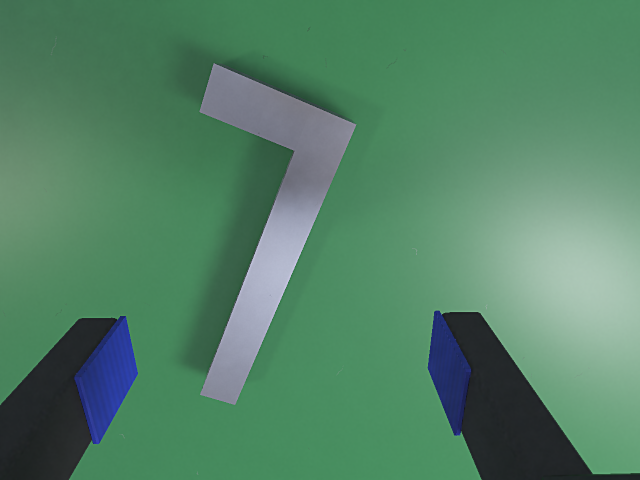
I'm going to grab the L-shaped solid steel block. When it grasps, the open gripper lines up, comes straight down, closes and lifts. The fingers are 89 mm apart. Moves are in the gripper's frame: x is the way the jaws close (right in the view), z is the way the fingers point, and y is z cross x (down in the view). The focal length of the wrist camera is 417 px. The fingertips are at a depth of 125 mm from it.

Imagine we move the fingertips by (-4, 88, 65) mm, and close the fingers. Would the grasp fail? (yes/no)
yes

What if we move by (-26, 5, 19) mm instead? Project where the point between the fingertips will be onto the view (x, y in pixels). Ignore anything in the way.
(211, 321)

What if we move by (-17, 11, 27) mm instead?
(241, 322)

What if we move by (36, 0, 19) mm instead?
(391, 307)

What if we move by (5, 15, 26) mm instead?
(301, 333)

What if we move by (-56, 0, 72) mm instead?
(168, 248)

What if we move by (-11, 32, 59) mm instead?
(267, 322)

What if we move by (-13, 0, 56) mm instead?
(259, 262)

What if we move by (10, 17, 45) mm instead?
(313, 309)
